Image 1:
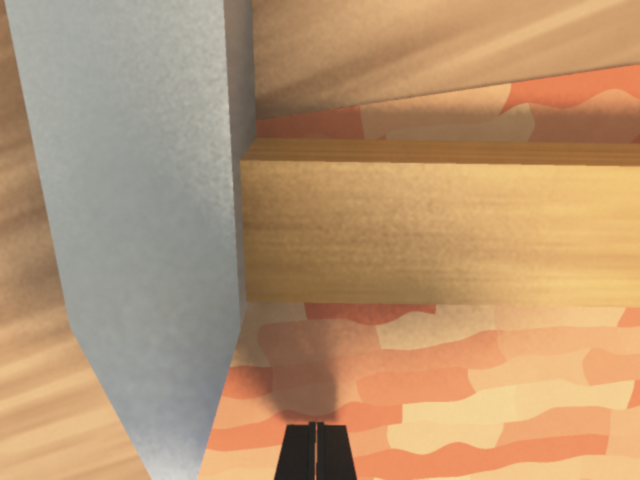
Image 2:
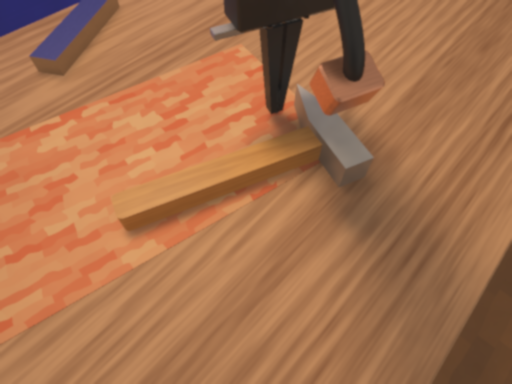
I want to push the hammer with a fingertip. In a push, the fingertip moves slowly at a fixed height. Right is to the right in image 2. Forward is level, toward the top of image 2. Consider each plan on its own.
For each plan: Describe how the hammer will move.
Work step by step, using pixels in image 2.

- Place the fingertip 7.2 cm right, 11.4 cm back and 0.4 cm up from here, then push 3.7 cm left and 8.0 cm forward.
Center of mass: (319, 141)
Path: (358, 197) to (309, 131)
Looking along the push, its line passes 0.1 cm left of the center of mass.
That leaves almost no lever to turn it.
Answer: It slides along with almost no turn.

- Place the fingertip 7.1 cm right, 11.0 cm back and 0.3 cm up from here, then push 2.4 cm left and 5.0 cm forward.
Center of mass: (319, 141)
Path: (356, 194) to (324, 151)
The line of the push goes through the center of mass.
That leaves almost no lever to turn it.
Answer: It slides along with almost no turn.

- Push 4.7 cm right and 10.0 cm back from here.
Center of mass: (319, 141)
Path: (274, 109) to (328, 186)
Looking along the push, its line passes 1.8 cm right of the center of mass.
Pushing on the right turns it counterclockwise.
Answer: It slides, and turns counterclockwise by about 50° (seen from above).

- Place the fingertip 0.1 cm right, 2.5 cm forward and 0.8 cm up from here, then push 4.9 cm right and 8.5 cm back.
Center of mass: (319, 141)
Path: (275, 88) to (328, 148)
Looking along the push, its line passes 0.1 cm left of the center of mass.
That leaves almost no lever to turn it.
Answer: It slides along with almost no turn.

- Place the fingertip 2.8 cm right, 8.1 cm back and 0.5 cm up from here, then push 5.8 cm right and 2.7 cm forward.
Center of mass: (319, 141)
Path: (306, 166) to (362, 145)
Looking along the push, its line passes 2.2 cm right of the center of mass.
Pushing on the right turns it counterclockwise.
Answer: It slides, and turns counterclockwise by about 40° (seen from above).

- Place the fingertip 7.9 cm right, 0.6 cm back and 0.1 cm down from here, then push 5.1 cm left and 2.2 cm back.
Center of mass: (319, 141)
Path: (347, 114) to (301, 129)
Looking along the push, its line passes 2.6 cm right of the center of mass.
Pushing on the right turns it counterclockwise.
Answer: It slides, and turns counterclockwise by about 35° (seen from above).

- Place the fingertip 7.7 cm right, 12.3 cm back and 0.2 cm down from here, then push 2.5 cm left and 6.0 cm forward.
Center of mass: (319, 141)
Path: (364, 209) to (328, 157)
Looking along the push, its line passes 0.3 cm right of the center of mass.
That leaves almost no lever to turn it.
Answer: It slides along with almost no turn.

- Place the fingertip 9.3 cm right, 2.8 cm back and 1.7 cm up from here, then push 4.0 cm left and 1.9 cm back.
Center of mass: (319, 141)
Path: (369, 118) to (331, 131)
Looking along the push, its line passes 0.2 cm left of the center of mass.
That leaves almost no lever to turn it.
Answer: It slides along with almost no turn.
